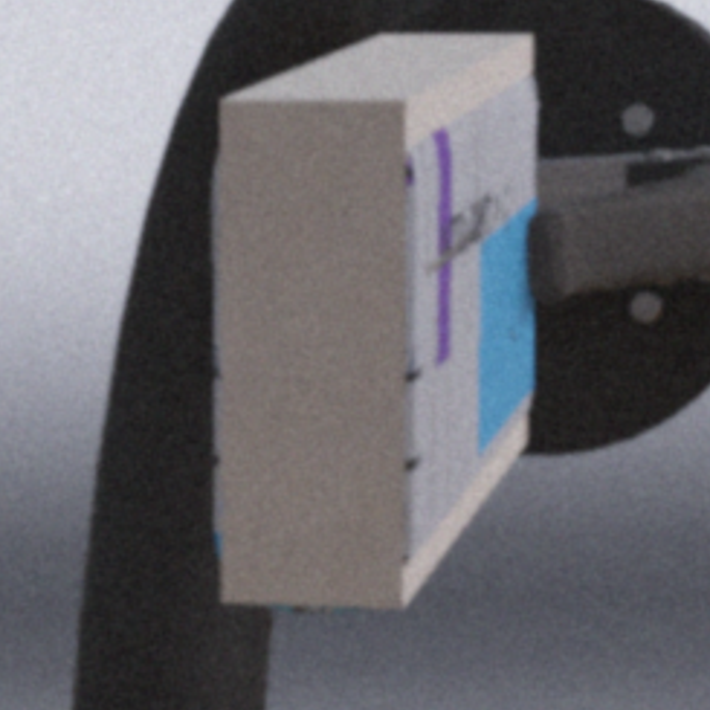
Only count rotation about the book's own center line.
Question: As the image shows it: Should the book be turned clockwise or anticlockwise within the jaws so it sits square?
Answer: anticlockwise

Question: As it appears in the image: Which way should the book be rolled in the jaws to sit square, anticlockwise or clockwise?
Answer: anticlockwise

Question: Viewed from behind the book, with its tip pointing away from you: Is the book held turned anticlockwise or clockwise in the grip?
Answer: anticlockwise
